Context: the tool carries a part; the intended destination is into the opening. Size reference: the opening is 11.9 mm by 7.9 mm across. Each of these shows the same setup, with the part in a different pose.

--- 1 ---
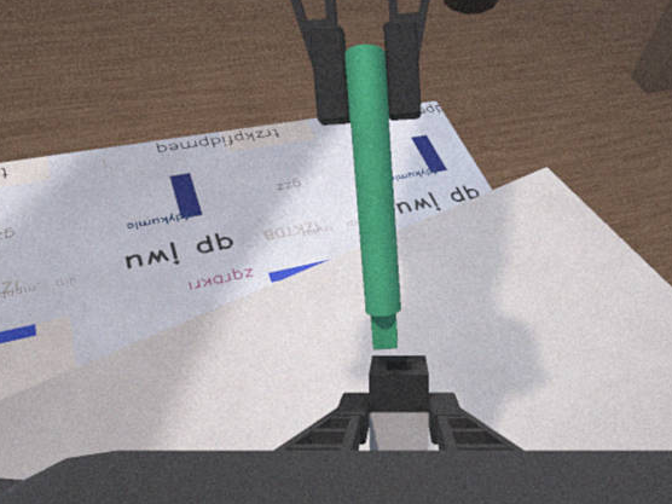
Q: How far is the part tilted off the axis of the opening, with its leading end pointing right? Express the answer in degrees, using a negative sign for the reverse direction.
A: 4

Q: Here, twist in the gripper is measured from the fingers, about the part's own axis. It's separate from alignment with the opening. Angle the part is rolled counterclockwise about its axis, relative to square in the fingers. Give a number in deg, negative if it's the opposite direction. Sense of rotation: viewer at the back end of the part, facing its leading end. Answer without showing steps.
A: 0

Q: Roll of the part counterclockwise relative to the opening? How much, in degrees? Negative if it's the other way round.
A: 0

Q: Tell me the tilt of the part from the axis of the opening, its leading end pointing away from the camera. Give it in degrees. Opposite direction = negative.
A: 0

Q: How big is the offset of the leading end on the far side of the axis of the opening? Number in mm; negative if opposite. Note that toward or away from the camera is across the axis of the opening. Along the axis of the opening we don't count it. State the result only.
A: -2
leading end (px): [385, 345]
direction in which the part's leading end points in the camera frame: [0.06, 0.97, 0.24]

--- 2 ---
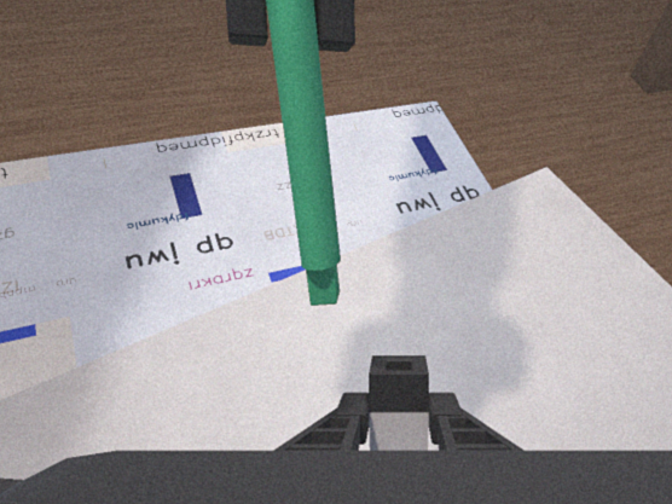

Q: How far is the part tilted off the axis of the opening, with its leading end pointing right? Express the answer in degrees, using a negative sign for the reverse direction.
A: 4

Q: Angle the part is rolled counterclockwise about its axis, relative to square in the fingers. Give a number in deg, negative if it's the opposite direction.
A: -15

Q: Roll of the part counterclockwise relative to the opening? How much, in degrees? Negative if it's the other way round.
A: 1

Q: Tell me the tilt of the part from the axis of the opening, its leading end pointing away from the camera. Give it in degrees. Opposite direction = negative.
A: 7

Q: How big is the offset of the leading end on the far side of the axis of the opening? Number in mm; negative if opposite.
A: -9
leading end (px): [325, 299]
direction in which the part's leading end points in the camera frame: [0.07, 0.93, 0.36]

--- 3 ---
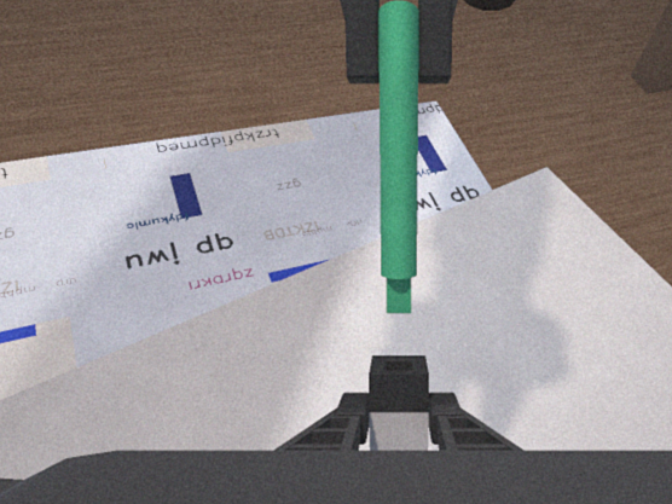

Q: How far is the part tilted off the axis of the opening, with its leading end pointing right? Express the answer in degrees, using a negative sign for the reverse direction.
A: 0

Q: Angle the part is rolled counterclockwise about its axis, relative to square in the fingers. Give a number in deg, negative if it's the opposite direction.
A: 0

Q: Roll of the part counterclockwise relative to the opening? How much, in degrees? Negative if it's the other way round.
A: 0

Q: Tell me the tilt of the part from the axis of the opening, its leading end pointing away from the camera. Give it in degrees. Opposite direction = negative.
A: 0

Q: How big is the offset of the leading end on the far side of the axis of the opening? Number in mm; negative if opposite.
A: 0
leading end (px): [398, 310]
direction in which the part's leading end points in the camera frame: [0.00, 0.97, 0.24]
